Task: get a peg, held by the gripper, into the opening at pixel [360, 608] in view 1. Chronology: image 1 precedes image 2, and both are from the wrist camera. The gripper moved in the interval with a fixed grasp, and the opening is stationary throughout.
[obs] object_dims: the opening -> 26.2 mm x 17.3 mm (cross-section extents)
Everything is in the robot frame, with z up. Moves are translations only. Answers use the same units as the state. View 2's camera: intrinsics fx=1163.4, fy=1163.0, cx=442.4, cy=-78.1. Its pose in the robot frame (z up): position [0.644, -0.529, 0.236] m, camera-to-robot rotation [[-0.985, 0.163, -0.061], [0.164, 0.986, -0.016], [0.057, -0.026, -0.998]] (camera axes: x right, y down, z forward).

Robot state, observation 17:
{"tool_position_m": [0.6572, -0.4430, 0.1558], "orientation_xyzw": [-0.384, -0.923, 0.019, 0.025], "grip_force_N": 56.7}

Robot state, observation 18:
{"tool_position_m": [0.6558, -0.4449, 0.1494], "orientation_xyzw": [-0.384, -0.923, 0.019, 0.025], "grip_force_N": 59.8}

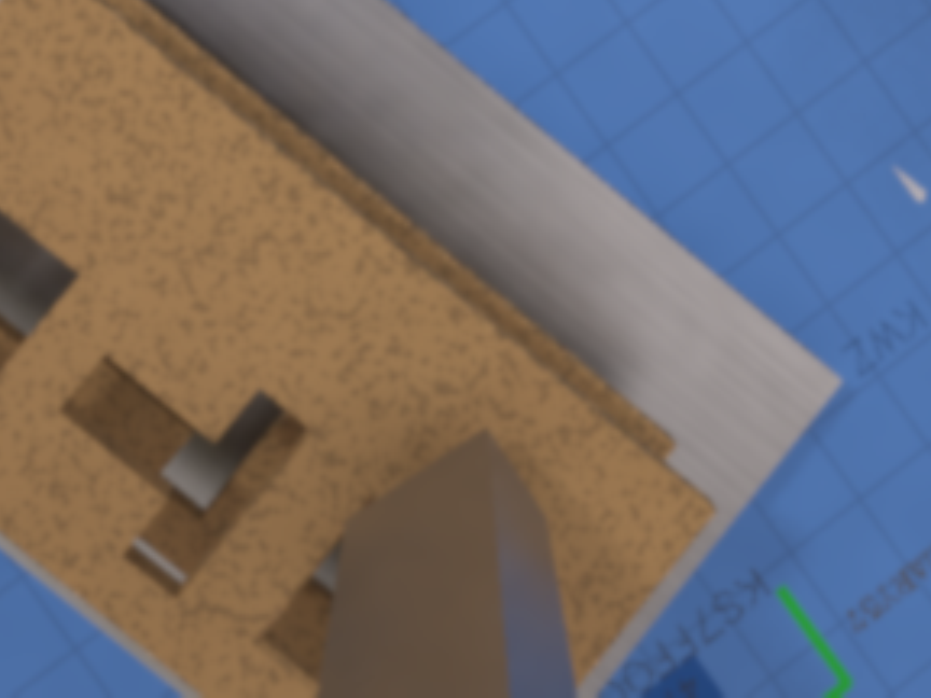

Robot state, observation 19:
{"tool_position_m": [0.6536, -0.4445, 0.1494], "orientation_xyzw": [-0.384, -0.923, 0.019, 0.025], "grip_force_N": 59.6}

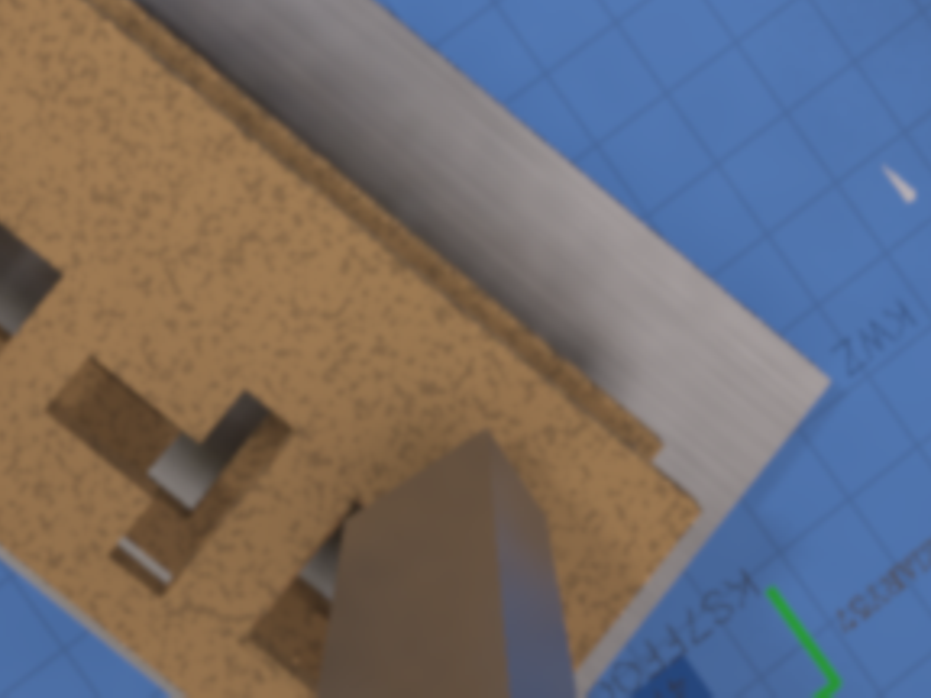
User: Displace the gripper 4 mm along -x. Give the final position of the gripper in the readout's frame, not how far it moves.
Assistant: [0.6496, -0.4445, 0.1494]

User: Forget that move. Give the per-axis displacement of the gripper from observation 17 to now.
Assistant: [-0.0036, -0.0015, -0.0064]

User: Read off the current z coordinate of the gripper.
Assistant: 0.1494
